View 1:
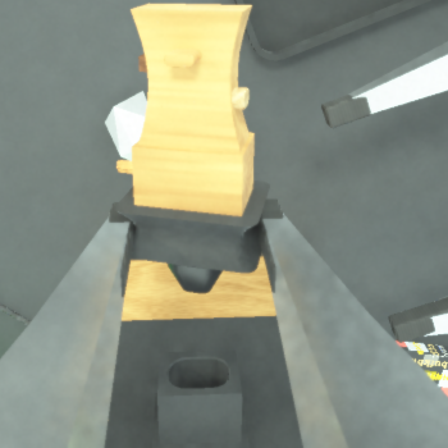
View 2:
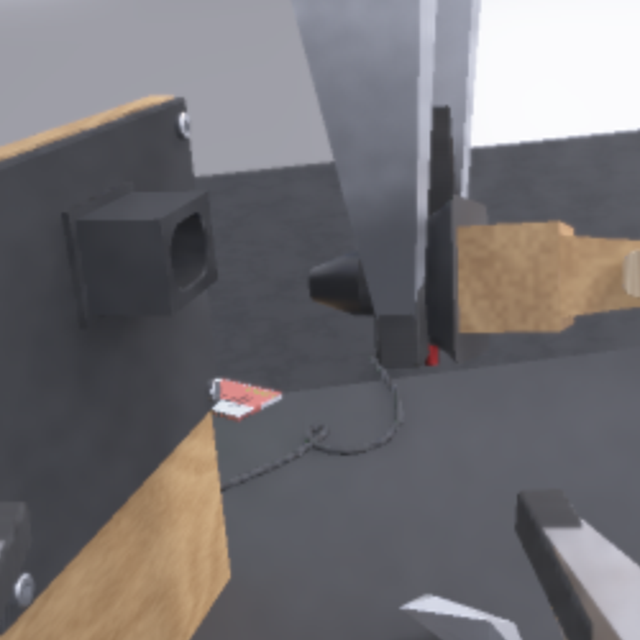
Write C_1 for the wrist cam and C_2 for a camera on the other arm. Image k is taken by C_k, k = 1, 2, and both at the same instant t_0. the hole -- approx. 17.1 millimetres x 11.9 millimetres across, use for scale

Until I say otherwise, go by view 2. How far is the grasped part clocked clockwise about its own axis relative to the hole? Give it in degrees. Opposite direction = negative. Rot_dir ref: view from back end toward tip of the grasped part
16
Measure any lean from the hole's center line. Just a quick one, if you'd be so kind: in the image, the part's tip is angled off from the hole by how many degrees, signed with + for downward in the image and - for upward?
+2°
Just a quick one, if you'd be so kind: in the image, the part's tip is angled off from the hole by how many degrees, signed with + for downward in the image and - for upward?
+2°
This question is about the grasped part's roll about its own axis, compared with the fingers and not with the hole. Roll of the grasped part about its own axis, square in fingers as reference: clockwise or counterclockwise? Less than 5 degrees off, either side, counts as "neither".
clockwise
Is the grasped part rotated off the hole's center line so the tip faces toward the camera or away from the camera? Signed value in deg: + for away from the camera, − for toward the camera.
1
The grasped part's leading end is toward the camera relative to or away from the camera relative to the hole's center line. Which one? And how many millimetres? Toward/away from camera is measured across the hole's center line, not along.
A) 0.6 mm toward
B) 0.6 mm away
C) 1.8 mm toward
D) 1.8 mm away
D
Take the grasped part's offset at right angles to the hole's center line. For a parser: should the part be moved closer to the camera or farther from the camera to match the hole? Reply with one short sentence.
It should be moved closer to the camera.
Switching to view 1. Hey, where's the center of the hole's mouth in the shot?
[198, 371]
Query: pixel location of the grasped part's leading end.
[197, 286]
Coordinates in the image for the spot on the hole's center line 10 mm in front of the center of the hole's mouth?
[198, 342]
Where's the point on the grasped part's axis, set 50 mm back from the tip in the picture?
[194, 118]
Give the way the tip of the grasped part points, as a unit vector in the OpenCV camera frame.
[0.01, 0.94, 0.34]
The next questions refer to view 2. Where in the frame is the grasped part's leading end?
[316, 284]
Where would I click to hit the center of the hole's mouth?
[190, 251]
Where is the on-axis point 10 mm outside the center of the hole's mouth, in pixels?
[241, 251]
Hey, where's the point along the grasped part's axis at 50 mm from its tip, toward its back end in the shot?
[602, 274]
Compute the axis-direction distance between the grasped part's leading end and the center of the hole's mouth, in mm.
23.8 mm
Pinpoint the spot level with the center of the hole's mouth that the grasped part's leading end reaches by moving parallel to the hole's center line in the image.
[194, 283]
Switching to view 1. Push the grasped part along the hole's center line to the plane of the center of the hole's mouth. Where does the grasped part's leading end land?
[198, 357]
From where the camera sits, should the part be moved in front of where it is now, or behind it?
in front
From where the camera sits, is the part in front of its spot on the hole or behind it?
behind
